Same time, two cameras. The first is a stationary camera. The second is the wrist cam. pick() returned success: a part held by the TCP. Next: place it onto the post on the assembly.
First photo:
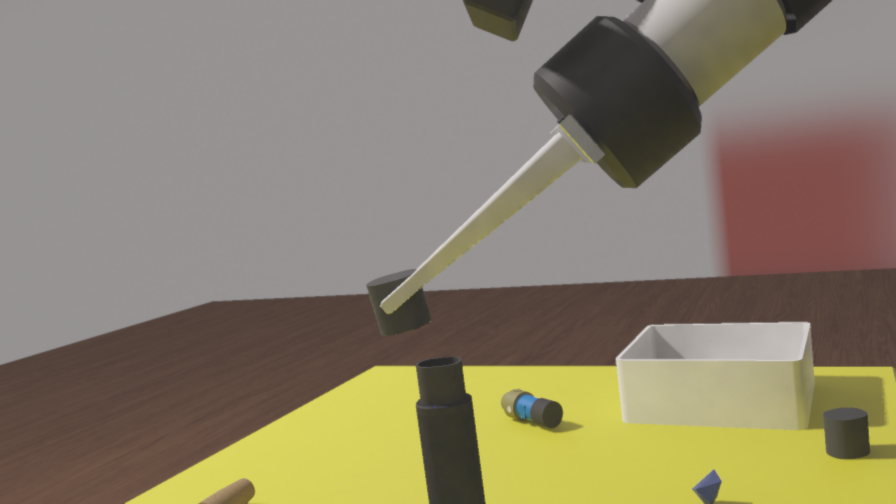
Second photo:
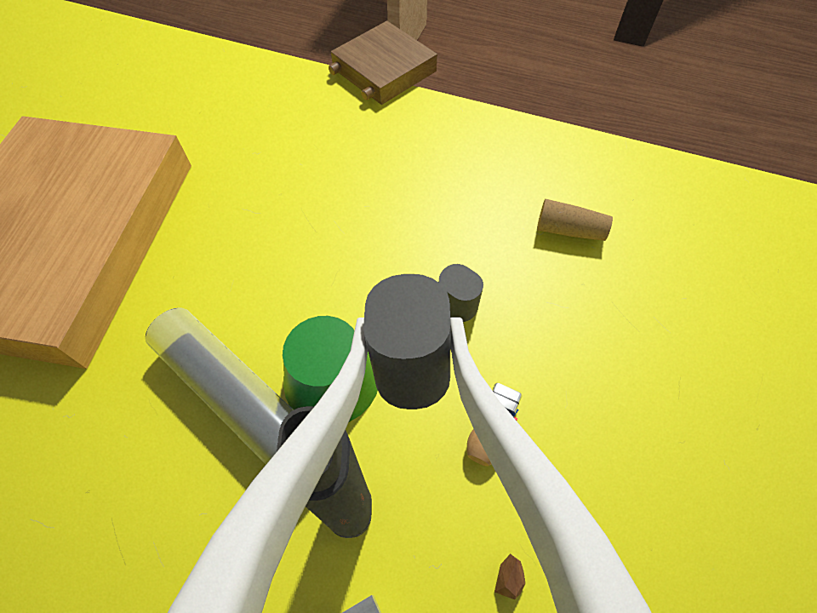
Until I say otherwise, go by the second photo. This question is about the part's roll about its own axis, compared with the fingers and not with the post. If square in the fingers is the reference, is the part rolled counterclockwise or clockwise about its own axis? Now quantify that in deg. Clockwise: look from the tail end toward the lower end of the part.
0°
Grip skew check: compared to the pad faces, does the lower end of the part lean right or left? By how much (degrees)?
4° right
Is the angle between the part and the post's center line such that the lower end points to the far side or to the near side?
Near side
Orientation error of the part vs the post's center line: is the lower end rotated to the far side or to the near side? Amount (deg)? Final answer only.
9° to the near side
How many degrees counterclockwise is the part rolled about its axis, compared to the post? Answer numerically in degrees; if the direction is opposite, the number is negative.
0
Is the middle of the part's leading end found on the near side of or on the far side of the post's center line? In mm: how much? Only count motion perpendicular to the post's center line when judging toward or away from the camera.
8.3 mm to the far side
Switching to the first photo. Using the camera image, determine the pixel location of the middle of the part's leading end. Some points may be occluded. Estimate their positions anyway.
[406, 326]
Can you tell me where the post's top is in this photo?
[438, 362]
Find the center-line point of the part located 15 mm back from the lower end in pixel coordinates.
[397, 297]
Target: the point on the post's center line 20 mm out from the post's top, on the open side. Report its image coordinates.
[432, 318]
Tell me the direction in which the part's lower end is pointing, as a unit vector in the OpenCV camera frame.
[0.27, 0.95, 0.15]
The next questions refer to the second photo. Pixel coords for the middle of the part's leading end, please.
[412, 368]
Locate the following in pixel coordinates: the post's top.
[306, 442]
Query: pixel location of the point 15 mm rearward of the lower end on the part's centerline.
[409, 337]
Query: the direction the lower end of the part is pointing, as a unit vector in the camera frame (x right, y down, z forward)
[0.06, 0.61, 0.79]
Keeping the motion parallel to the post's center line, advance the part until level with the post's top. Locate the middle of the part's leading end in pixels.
[412, 383]
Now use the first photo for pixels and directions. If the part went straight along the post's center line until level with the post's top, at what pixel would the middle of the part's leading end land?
[409, 349]
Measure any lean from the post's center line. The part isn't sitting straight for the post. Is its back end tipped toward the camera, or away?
Toward
